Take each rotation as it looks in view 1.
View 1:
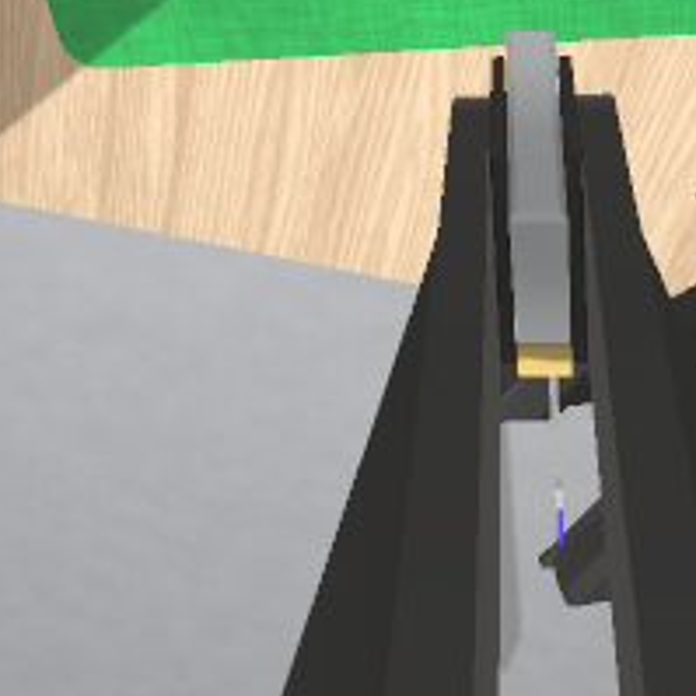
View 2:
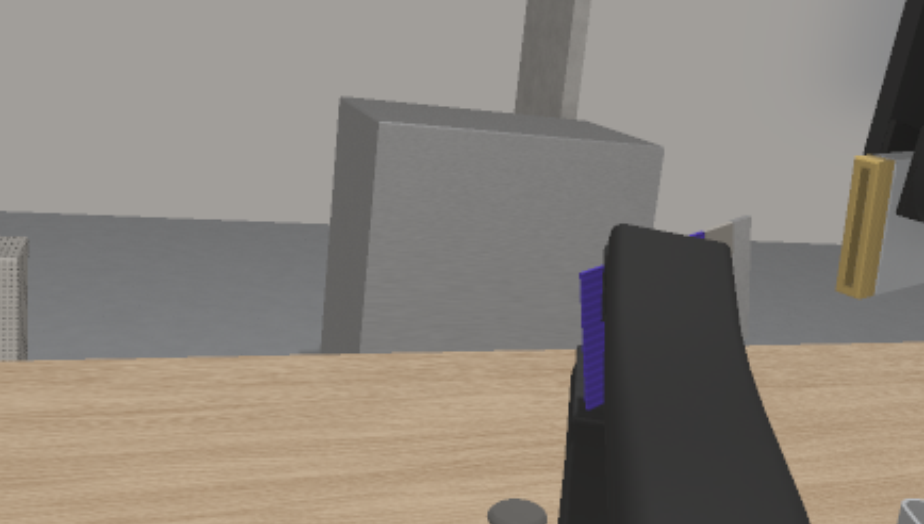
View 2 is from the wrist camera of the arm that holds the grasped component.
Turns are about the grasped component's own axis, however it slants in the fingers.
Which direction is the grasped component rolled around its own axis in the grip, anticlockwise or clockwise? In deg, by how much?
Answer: 22° clockwise
